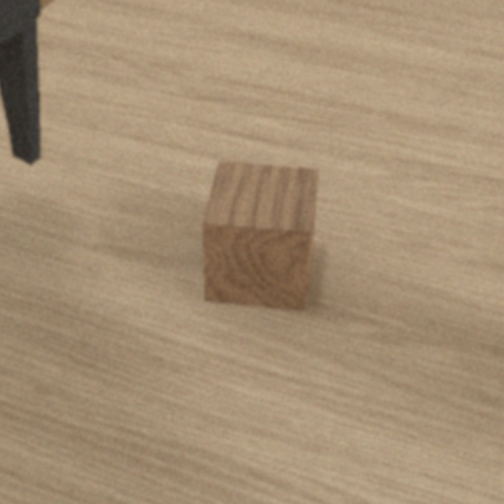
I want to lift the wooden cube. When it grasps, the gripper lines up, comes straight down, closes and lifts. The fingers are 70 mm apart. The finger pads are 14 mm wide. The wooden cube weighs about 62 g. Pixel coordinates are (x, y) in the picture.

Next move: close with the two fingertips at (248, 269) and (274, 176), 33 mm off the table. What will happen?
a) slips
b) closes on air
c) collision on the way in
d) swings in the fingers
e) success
e
